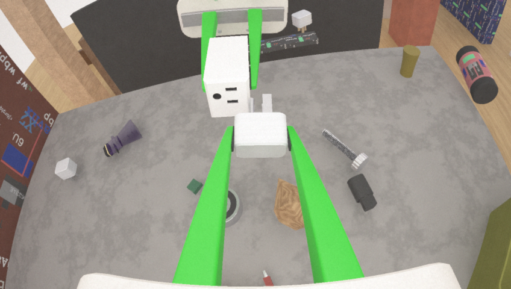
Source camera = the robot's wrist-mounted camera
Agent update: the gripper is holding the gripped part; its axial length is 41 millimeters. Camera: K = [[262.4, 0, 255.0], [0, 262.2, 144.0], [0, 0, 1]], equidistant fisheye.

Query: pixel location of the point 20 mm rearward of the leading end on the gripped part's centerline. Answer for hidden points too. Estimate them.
(260, 123)

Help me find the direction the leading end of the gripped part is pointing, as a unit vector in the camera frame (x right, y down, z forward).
[-0.02, -0.92, 0.39]

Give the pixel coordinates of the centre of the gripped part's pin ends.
(259, 98)

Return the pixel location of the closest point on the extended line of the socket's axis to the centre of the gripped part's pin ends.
(224, 98)

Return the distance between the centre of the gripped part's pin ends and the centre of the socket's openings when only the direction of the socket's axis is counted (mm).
3.0 mm

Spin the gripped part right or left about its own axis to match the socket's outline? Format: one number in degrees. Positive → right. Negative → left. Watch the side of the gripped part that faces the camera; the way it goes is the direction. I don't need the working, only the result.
-1

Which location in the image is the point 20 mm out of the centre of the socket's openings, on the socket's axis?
(224, 116)

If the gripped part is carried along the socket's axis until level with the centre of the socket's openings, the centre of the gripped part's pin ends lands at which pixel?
(259, 96)

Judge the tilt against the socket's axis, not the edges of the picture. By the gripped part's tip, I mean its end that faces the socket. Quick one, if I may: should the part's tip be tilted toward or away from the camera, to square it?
Away

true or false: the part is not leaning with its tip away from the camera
true

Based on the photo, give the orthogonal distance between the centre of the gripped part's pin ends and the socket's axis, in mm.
25.2 mm
